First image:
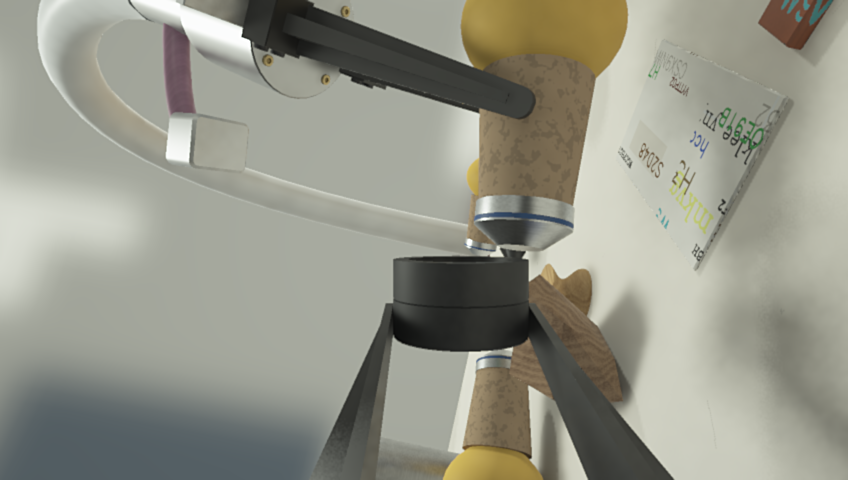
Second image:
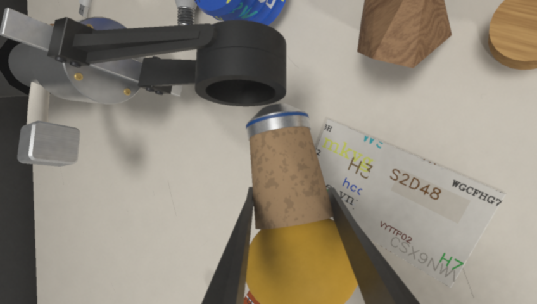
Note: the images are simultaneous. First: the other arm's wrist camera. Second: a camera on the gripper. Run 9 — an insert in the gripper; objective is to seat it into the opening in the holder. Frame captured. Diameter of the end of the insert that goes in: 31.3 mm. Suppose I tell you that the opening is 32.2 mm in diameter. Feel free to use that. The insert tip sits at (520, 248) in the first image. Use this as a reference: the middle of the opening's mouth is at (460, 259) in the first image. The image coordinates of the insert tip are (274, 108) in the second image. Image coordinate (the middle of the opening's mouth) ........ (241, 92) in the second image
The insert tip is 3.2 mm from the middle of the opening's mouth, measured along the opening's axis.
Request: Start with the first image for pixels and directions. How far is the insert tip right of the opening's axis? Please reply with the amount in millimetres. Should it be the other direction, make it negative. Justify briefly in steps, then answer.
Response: Tip at (520, 248), opening at (460, 259)
Gap along the axis ≈ 3.2 mm
Pushed straight in, it lands at (520, 258)
Its miss has a component of 60.3 px right
Scale that way ≈ 3.21 px/mm
Offset = 60.3 / 3.21 = 18.8 mm
Answer: 18.8
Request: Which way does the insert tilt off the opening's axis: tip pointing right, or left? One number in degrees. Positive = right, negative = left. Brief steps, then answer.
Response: Tip at (520, 248)
50 mm back along its center line: (534, 98)
If it were straight, that would be at (521, 90)
The difference has a component of 15.1 px right
At about 3.14 px/mm, that's 15.1 / 3.14 = 4.8 mm
Its back end leans asin(4.8 / 50) = 6° that way, so its tip points left
Answer: -6
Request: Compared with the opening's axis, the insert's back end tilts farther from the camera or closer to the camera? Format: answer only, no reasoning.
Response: farther
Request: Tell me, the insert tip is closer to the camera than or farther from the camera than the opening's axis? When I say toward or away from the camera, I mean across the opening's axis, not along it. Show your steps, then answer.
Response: The first image: tip at (520, 248), opening at (460, 259)
The second image: tip at (274, 108), opening at (241, 92)
Let g be the gap along the axis, d the offset away from the first image's camera, and s the offset to the right in the first image
s ≈ 18.8 mm
In the first image it looks 3.6 mm out along the axis: 1.0 g + 0.06 d = 3.6
In the second image it looks 16.8 mm across the axis (right is positive): 0.84 d + 0.54 s = 16.8
Solving: g = 3.1 mm, d = 7.9 mm
Answer: farther
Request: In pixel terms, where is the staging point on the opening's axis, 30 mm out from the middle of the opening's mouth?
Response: (460, 161)
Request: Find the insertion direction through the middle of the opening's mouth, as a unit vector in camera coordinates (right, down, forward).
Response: [0.00, 1.00, 0.02]
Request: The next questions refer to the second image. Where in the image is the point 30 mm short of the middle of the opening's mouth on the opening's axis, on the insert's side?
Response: (239, 157)
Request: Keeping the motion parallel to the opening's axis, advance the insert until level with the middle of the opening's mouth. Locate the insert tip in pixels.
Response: (274, 102)
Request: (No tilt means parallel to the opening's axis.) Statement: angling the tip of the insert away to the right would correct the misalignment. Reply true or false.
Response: true
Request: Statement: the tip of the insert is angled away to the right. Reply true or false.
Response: false
